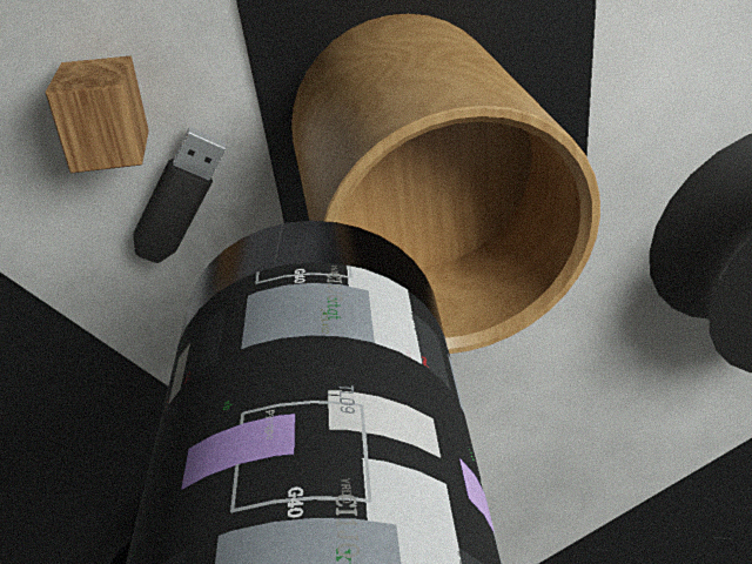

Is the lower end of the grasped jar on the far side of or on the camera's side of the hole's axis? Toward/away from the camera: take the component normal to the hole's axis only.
far side
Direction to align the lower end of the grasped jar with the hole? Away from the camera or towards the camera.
towards
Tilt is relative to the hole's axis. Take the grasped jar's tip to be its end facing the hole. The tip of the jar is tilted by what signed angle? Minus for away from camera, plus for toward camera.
-3°
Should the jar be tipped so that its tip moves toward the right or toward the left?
Its tip should move toward the left.
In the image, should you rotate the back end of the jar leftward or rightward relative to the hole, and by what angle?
Rightward, 5°
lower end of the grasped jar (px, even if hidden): (313, 324)
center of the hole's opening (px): (462, 244)
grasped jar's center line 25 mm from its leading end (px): (314, 400)
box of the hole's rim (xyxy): [337, 125, 583, 342]
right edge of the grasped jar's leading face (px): (425, 293)
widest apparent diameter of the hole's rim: 256 px
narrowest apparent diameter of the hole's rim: 205 px
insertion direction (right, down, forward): [-0.17, -0.55, 0.82]
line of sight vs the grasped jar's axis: 37 deg
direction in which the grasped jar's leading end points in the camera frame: [-0.07, -0.54, 0.84]
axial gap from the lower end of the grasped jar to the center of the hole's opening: 6 mm
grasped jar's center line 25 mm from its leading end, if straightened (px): (327, 400)
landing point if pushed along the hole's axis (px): (311, 310)
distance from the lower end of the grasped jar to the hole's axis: 39 mm
